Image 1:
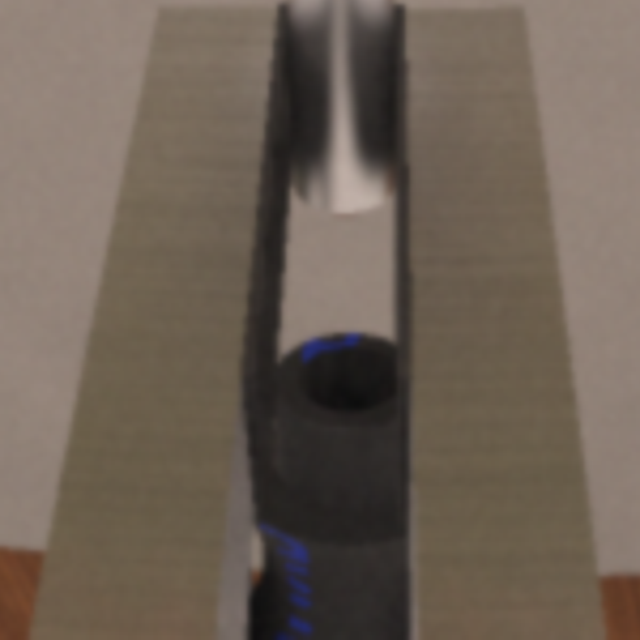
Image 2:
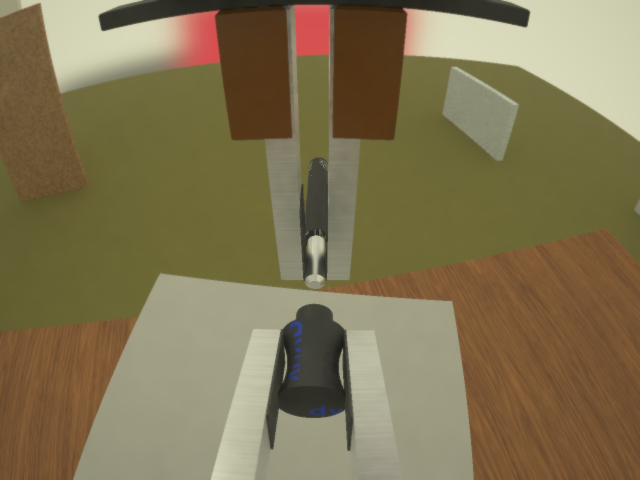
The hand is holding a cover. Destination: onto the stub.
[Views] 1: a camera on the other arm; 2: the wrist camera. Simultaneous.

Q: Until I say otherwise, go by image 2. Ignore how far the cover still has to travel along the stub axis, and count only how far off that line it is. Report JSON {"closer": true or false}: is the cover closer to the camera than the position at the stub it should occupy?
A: {"closer": true}
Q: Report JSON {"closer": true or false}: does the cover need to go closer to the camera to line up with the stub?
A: {"closer": false}
